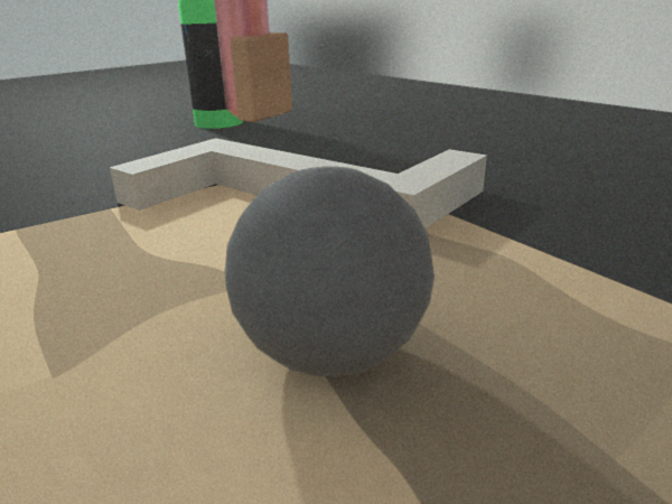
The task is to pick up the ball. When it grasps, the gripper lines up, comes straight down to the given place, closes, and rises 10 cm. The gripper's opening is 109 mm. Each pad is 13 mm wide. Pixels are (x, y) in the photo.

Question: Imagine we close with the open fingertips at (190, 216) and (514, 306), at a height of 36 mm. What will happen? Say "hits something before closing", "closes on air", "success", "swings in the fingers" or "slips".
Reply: success
